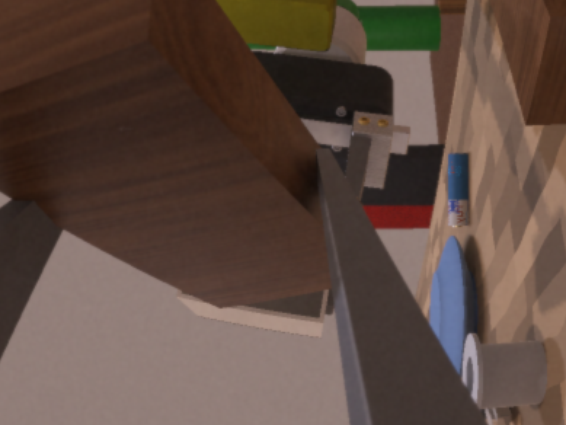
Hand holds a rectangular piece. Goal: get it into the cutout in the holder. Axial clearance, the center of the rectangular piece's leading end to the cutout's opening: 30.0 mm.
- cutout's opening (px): (255, 274)
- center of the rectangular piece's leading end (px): (290, 258)
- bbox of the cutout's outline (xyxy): [181, 230, 330, 318]
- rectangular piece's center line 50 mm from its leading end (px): (197, 185)
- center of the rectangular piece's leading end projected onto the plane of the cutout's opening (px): (293, 282)
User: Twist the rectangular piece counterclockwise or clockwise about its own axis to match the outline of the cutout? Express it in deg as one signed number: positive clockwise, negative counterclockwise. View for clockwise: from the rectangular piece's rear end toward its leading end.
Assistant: +16.1
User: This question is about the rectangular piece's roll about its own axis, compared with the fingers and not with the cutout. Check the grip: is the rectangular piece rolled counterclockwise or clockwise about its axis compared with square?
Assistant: counterclockwise
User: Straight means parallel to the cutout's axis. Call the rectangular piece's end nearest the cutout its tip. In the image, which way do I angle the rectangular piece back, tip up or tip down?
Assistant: Tip up
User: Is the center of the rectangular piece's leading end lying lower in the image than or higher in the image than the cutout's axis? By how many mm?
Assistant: lower, 3 mm
